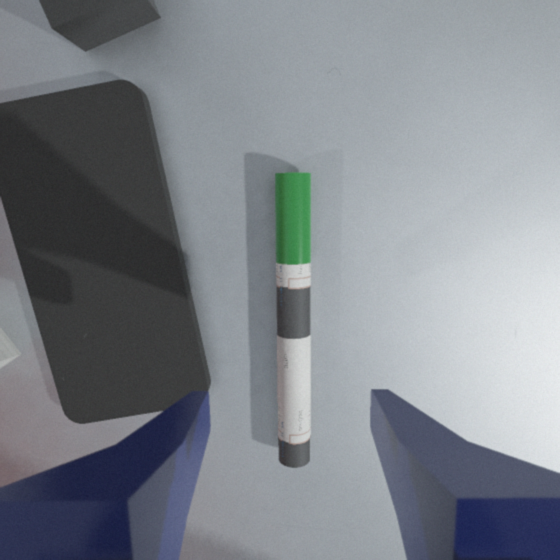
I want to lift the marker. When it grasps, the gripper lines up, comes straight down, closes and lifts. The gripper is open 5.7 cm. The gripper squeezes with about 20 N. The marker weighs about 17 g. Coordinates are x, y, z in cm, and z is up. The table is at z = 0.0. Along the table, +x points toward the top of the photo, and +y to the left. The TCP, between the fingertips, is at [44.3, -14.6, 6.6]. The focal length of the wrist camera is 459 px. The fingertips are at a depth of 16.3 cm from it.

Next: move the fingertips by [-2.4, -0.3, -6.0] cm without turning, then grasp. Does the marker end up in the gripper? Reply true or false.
true
